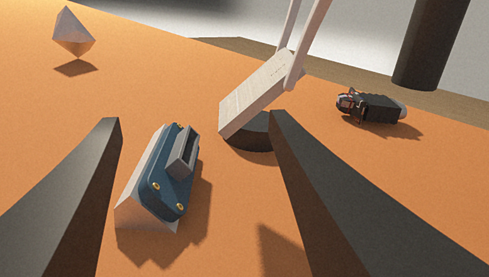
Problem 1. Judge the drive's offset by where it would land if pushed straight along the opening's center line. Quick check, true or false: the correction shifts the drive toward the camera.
False
